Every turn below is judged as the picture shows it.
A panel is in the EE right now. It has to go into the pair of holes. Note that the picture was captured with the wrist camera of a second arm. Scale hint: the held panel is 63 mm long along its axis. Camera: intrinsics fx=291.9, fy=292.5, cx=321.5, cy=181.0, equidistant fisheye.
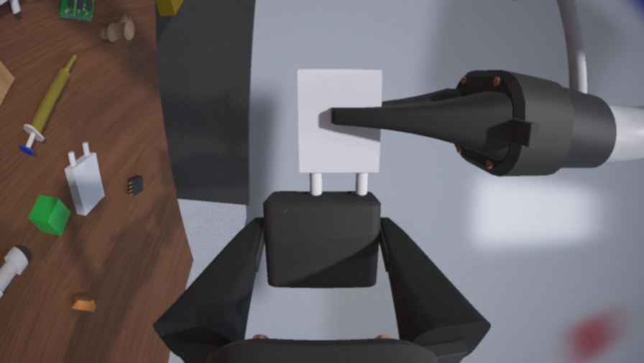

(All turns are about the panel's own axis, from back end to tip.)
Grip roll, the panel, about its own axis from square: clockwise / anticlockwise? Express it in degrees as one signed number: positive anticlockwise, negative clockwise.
-3.2
